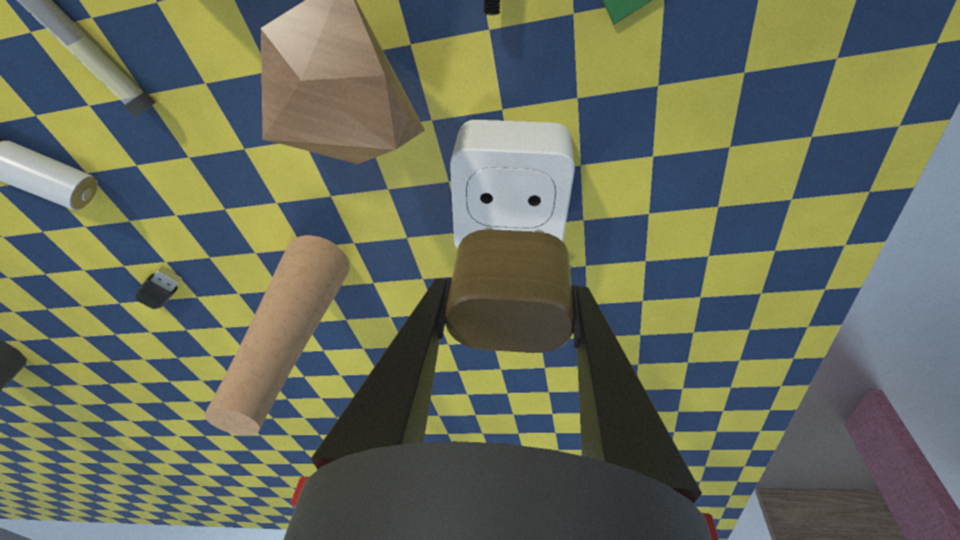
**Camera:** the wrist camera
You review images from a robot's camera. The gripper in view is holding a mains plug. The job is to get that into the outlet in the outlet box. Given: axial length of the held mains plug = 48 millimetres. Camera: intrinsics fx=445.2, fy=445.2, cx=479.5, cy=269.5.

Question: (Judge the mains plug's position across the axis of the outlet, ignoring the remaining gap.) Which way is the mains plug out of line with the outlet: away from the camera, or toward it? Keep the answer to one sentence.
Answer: It is out of line away from the camera.
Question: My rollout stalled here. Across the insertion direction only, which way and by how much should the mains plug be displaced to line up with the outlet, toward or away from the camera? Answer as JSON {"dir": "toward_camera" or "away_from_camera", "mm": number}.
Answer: {"dir": "toward_camera", "mm": 6.0}
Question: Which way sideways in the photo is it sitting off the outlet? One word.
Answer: right
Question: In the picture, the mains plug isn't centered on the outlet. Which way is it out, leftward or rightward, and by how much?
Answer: Rightward, 2.1 mm
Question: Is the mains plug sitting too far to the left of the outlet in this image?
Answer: No
